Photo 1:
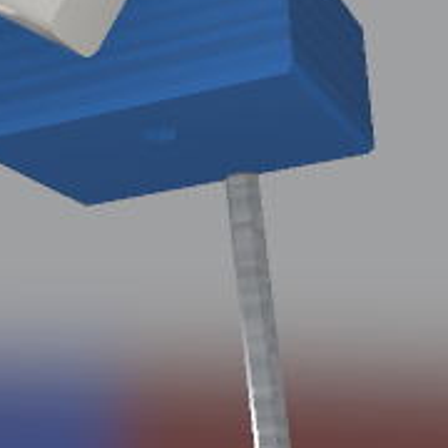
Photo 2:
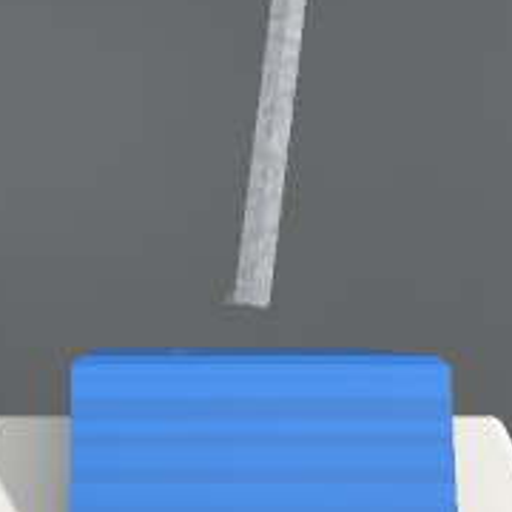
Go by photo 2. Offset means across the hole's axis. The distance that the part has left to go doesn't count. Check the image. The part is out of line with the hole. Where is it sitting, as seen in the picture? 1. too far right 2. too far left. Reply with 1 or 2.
1

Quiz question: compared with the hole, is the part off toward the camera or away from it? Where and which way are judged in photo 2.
Away from it

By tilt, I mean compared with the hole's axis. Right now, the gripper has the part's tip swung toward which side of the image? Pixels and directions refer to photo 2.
Left

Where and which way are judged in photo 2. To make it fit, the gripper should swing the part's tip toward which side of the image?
Right
